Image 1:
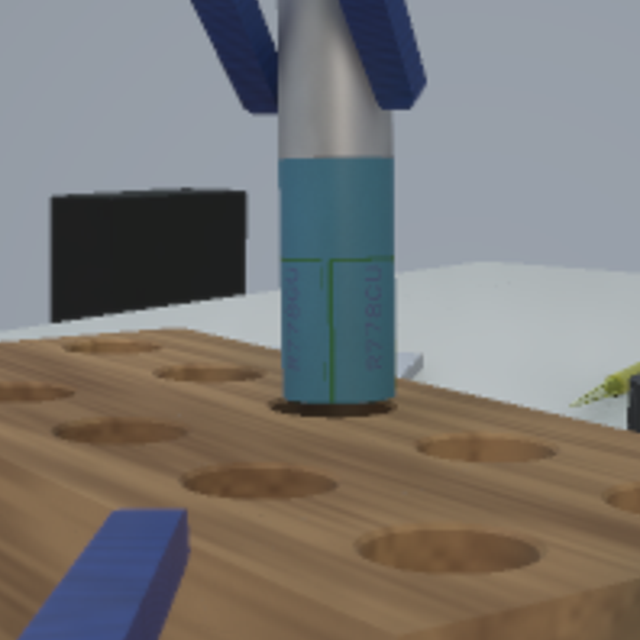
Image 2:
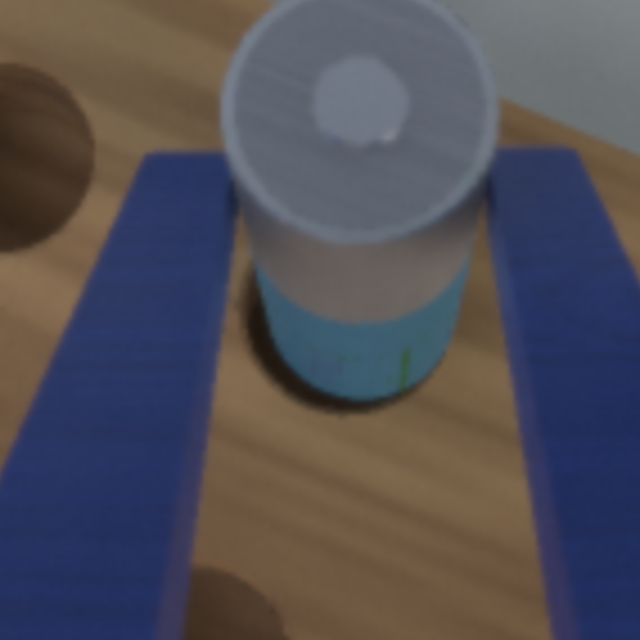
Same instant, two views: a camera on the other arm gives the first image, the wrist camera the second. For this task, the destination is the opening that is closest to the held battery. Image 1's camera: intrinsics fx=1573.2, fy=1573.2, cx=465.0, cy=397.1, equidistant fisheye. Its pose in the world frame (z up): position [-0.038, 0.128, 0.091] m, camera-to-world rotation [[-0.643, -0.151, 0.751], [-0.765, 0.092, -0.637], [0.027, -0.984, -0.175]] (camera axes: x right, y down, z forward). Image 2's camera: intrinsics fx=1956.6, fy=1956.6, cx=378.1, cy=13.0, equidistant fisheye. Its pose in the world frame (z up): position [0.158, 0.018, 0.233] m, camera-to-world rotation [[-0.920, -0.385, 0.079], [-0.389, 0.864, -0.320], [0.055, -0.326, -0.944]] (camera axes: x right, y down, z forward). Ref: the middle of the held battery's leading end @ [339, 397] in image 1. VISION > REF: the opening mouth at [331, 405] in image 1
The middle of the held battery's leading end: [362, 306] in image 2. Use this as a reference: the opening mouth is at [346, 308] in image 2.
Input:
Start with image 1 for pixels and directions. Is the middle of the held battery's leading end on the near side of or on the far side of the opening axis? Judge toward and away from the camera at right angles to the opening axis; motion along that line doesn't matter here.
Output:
Near side

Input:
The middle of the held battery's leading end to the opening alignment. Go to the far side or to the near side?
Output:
Far side

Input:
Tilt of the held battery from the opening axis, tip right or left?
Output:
Right

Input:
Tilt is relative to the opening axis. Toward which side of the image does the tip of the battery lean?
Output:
Right

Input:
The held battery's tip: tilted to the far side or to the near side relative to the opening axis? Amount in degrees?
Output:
Near side, 2°

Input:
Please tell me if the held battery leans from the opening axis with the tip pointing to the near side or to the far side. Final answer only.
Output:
Near side
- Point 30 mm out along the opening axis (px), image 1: [334, 218]
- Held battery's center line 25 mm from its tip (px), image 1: [337, 241]
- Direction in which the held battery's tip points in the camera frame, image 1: [0.01, 0.99, 0.14]
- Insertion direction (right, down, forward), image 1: [-0.03, 0.98, 0.17]
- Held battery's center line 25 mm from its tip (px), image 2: [361, 247]
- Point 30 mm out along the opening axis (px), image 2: [360, 243]
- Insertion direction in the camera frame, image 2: [-0.05, 0.33, 0.94]
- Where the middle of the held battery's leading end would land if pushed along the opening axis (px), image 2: [361, 309]
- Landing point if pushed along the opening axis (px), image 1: [339, 406]
